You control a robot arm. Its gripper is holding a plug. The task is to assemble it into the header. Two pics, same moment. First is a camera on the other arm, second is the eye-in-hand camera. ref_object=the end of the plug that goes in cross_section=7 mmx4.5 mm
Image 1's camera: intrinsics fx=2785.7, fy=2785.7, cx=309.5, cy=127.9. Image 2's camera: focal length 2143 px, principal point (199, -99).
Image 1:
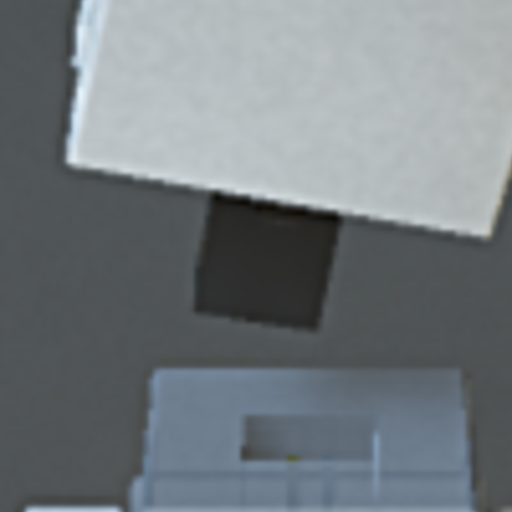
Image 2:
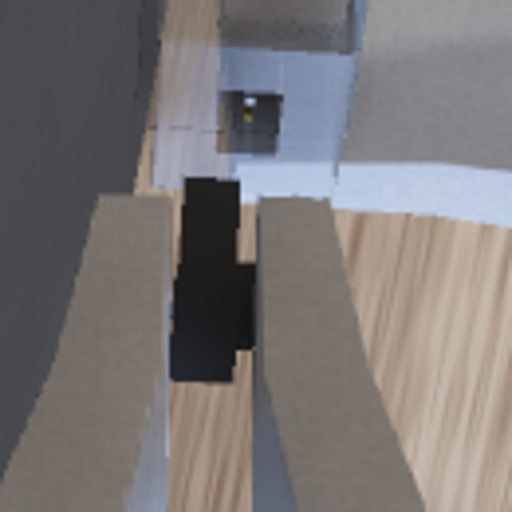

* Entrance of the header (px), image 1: (310, 437)
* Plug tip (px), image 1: (254, 306)
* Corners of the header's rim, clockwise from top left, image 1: (243, 413), (376, 413), (378, 461), (241, 461)
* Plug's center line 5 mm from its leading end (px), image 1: (271, 226)
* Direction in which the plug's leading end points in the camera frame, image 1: [-0.18, 0.90, 0.40]
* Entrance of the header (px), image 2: (248, 123)
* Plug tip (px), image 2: (210, 209)
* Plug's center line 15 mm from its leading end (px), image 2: (203, 339)
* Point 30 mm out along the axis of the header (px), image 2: (244, 438)
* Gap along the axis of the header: 6.7 mm
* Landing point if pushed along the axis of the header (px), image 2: (212, 146)
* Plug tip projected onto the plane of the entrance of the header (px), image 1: (255, 411)
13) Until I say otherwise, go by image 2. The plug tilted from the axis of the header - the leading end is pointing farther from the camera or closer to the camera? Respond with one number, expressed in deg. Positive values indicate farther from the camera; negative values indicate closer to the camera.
+11
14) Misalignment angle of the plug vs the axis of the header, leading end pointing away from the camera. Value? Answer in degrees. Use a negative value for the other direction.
+11
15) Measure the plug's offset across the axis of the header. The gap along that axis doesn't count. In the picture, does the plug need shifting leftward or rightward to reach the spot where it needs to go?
It needs shifting rightward.
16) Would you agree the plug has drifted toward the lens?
No
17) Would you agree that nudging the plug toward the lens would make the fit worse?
No
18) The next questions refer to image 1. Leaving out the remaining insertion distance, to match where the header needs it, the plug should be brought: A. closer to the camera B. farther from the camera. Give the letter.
A
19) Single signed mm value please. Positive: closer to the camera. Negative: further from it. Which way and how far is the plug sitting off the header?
-2.9
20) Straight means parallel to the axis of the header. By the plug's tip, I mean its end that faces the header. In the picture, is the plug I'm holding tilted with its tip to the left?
Yes
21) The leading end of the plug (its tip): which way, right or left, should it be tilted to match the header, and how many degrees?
Right, 11°
